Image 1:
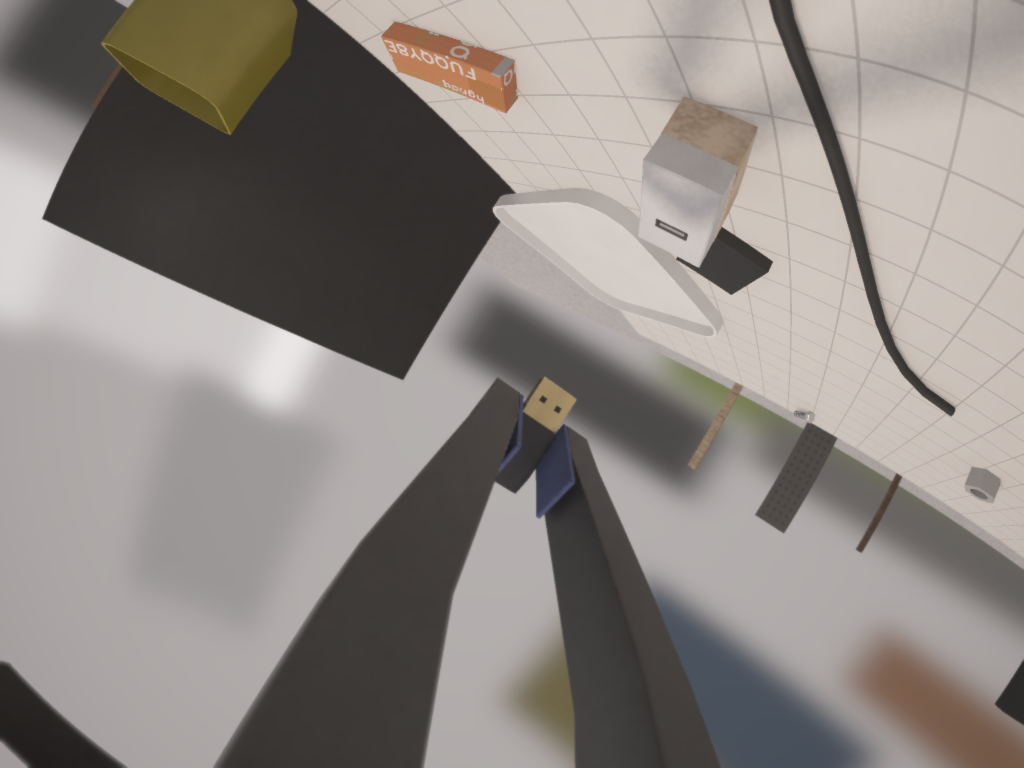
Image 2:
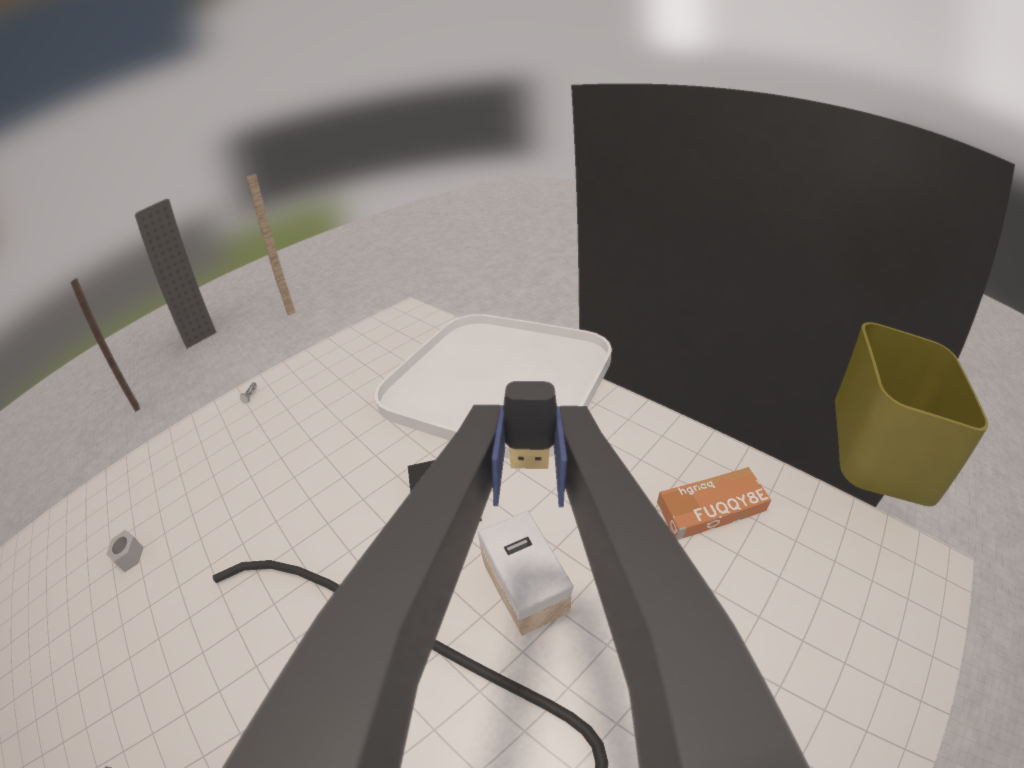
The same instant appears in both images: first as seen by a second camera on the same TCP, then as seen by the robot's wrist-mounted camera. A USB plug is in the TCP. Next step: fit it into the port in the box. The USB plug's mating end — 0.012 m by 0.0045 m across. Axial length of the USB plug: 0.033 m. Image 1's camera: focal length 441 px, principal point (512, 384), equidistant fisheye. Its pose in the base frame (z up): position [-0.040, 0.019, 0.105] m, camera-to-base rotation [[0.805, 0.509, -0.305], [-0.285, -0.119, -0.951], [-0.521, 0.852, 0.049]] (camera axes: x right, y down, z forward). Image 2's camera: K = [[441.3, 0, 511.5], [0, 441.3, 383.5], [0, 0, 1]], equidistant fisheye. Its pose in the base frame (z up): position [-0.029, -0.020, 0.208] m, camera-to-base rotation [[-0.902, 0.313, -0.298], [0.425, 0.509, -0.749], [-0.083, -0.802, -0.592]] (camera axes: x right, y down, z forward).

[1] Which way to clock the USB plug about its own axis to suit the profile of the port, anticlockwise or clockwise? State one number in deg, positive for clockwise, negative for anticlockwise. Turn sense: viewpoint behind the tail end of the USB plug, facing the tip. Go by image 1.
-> -28
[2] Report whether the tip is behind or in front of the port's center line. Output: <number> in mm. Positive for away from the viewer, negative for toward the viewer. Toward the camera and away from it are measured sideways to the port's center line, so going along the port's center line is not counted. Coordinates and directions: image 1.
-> -4
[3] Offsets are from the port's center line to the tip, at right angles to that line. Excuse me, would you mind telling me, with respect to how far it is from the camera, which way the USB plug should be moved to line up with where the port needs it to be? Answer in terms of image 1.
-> Farther from the camera
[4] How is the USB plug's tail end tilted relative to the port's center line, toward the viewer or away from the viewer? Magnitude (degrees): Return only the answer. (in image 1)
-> 0°
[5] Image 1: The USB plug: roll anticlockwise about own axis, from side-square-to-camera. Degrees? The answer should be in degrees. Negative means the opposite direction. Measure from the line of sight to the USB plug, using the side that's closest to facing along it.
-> -15
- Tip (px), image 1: (558, 387)
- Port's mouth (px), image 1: (671, 229)
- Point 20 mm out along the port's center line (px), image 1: (645, 272)
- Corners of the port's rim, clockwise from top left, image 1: (655, 218), (688, 234), (686, 241), (654, 226)
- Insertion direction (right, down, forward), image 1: [0.56, -0.83, 0.09]
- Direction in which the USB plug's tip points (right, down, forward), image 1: [0.55, -0.83, 0.09]
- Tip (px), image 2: (529, 463)
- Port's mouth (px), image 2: (518, 545)
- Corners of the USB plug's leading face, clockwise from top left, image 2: (511, 457), (548, 458), (548, 469), (510, 468)
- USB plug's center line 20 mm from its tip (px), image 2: (529, 422)
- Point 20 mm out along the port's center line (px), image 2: (517, 525)
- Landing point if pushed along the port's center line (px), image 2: (527, 552)
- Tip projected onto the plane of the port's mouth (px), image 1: (666, 219)
